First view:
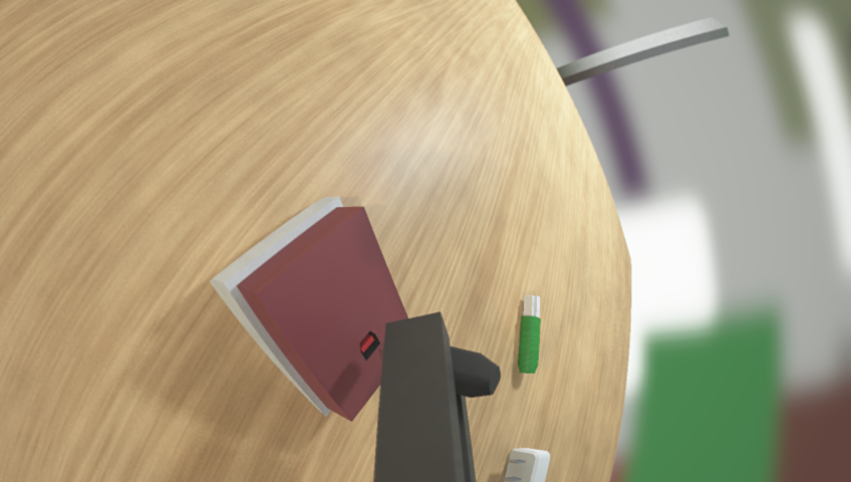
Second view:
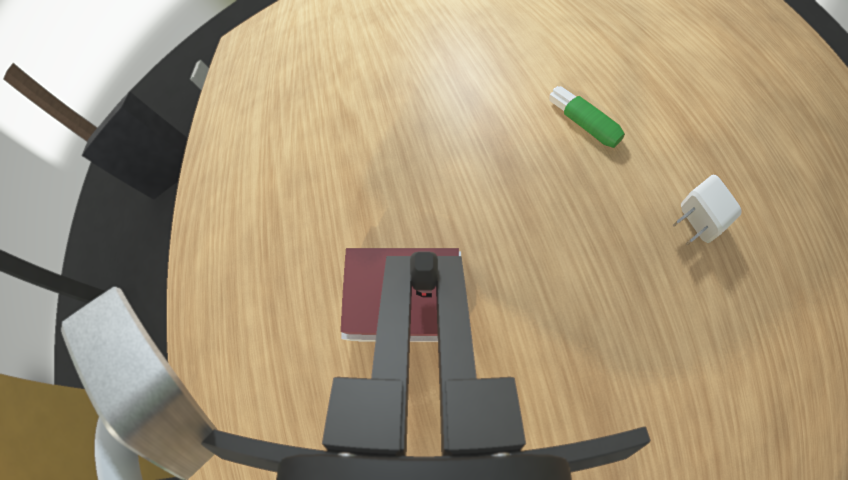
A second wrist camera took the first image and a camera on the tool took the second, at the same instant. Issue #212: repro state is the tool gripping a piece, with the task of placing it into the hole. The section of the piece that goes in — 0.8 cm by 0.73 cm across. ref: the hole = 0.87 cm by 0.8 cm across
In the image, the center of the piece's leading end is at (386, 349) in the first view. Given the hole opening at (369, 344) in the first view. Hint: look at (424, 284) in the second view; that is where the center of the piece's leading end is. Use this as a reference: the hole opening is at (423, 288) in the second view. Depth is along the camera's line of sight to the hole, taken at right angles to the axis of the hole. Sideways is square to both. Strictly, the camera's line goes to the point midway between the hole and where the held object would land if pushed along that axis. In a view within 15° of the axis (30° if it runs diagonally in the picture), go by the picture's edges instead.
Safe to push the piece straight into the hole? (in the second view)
Yes. It's lined up and straight, so guide it straight in.
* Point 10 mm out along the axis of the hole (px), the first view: (392, 352)
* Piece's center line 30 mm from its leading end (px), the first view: (469, 374)
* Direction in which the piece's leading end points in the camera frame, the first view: [-0.83, -0.06, 0.56]
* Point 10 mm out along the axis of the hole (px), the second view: (423, 284)
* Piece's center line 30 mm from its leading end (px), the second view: (424, 267)
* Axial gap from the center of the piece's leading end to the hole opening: 8 mm
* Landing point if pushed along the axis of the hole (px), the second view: (424, 288)
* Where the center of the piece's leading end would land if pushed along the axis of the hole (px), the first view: (369, 344)
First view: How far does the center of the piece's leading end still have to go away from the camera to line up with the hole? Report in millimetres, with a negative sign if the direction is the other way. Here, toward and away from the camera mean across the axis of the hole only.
0
